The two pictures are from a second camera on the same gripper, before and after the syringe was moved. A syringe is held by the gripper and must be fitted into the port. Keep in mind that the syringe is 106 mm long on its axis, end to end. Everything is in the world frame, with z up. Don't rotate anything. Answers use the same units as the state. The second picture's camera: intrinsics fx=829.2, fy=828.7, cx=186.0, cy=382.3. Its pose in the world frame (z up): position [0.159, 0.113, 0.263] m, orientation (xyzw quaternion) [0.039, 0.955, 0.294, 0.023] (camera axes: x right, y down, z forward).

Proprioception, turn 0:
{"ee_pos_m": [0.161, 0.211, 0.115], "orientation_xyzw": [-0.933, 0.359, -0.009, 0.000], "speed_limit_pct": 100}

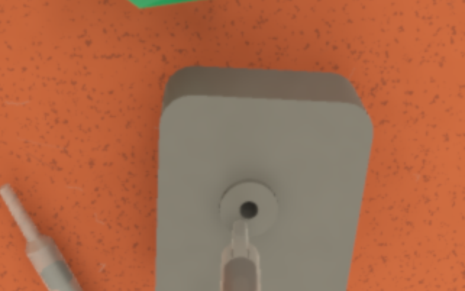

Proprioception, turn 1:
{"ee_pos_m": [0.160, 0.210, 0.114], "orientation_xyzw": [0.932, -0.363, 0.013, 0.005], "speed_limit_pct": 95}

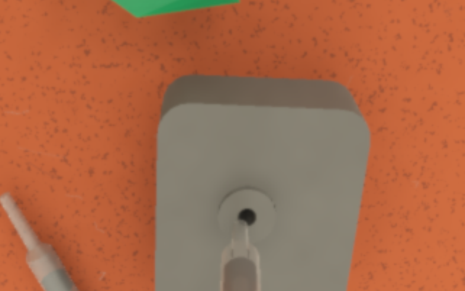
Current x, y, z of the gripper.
[0.160, 0.210, 0.114]
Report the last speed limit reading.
95%
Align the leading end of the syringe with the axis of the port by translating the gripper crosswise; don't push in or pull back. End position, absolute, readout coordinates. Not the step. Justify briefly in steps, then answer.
Now at [0.160, 0.210, 0.114]
Move by [-0.002, -0.003, 0.000]
x: 0.160 - 0.002 = 0.158
y: 0.210 - 0.003 = 0.207
z: 0.114 + 0.000 = 0.114
Final answer: [0.158, 0.207, 0.114]
